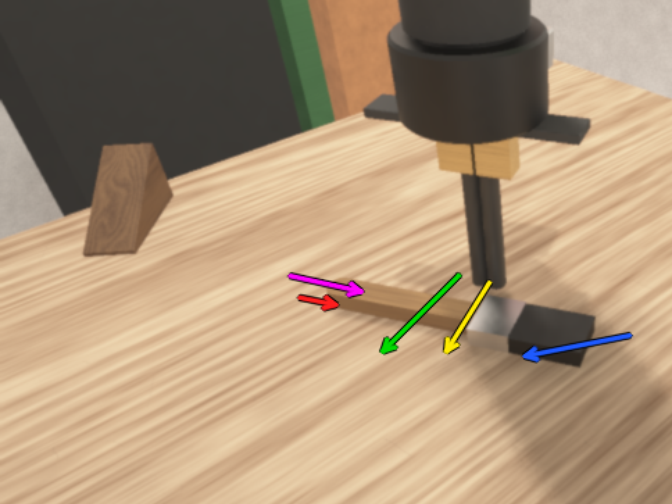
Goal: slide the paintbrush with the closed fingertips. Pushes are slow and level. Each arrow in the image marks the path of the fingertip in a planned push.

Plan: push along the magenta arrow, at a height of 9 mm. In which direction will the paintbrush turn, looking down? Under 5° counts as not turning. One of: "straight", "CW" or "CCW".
straight
